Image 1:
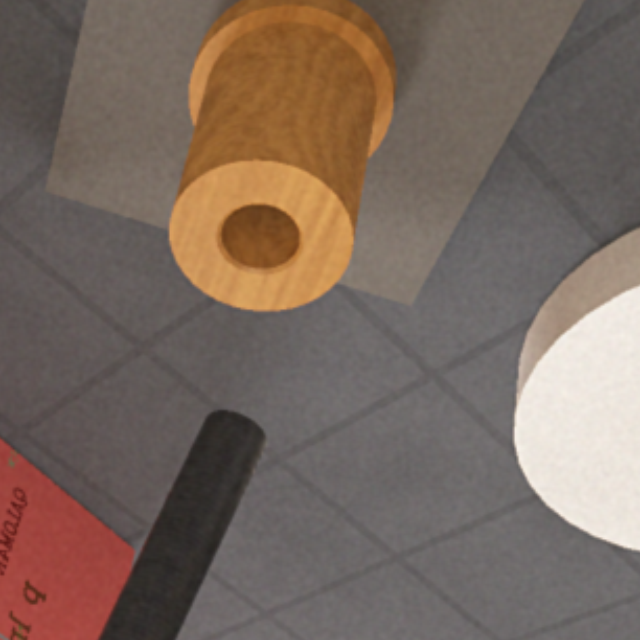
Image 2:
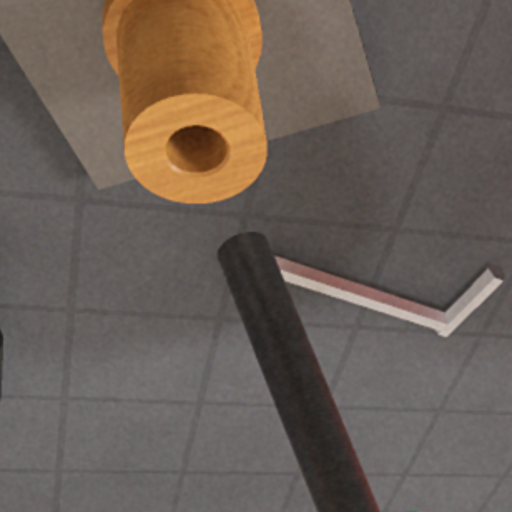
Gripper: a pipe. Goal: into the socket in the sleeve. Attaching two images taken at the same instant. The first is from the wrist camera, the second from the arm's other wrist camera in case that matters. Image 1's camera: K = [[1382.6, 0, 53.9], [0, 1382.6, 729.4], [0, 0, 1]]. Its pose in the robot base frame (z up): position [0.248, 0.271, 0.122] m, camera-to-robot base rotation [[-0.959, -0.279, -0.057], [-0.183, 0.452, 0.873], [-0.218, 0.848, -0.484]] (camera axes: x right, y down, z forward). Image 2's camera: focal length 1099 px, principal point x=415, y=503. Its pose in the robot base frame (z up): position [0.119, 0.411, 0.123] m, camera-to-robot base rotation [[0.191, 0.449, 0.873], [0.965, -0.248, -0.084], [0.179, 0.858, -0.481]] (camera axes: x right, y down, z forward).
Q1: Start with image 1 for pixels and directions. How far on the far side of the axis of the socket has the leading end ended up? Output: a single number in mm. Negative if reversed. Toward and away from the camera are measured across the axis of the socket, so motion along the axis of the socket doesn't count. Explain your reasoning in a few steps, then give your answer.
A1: Image 1: leading end at x=235, y=432, socket at x=259, y=239
Image 2: leading end at x=242, y=249, socket at x=196, y=151
Let g be the gap along the axis, d the offset away from image 1's camera, and s the offset to the right in image 1
s ≈ 1.8 mm
In image 1 it looks 19.8 mm out along the axis: 0.65 g + 0.76 d - 0.01 s = 19.8
In image 2 it looks 12.9 mm out along the axis: 0.67 g - 0.31 d - 0.67 s = 12.9
Solving: g = 23.7 mm, d = 5.8 mm
=> +5.8

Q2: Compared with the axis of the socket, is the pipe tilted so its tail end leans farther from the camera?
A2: yes

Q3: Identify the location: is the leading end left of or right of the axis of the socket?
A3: right

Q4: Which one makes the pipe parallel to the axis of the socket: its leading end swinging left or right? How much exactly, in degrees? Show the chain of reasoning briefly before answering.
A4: Leading end at x=235, y=432
20 mm back along its center line: x=164, y=582
If it were straight, that would be at x=205, y=578
The difference has a component of 39.7 px left
At about 9.74 px/mm, that's 39.7 / 9.74 = 4.1 mm
Its tail end leans asin(4.1 / 20) = 12° that way, so its leading end points right
=> 12° left
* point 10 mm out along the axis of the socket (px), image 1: x=246, y=301
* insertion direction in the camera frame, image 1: [0.22, -0.85, 0.48]
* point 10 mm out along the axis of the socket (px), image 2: x=202, y=200
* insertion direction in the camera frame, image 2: [-0.18, -0.86, 0.48]
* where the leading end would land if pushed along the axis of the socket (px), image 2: x=226, y=128
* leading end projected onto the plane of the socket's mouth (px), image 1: x=266, y=282

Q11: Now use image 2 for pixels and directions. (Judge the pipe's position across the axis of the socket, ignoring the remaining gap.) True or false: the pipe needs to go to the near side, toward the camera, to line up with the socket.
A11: False

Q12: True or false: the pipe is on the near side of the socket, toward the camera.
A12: True
